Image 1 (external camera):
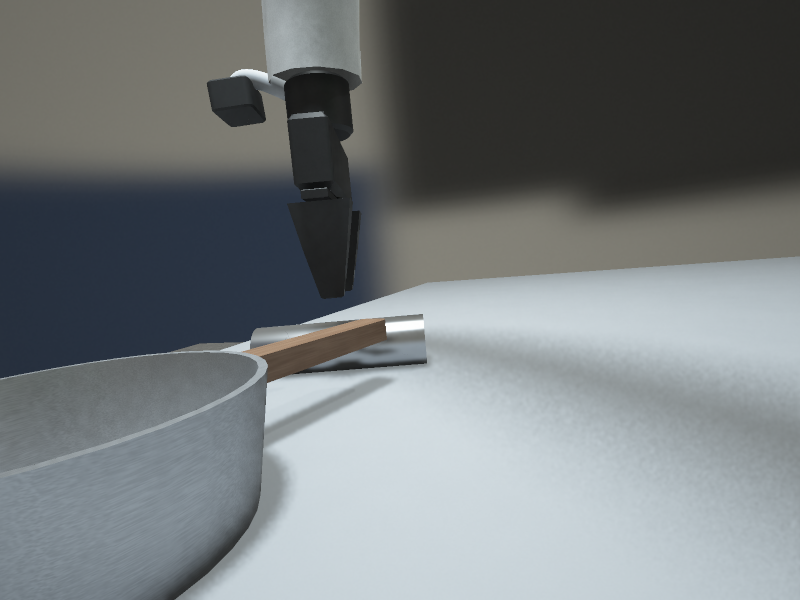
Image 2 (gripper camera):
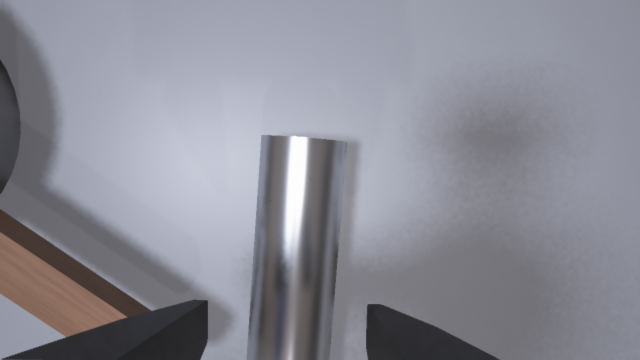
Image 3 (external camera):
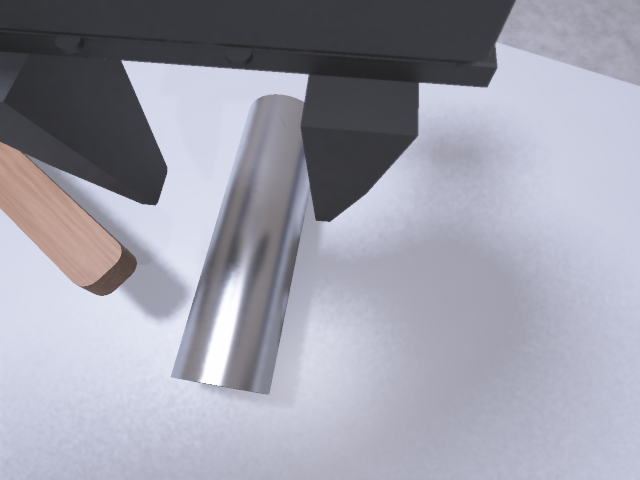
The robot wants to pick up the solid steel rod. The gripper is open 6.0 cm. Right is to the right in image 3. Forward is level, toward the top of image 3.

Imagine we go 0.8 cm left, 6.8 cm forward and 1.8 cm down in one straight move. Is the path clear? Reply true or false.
true
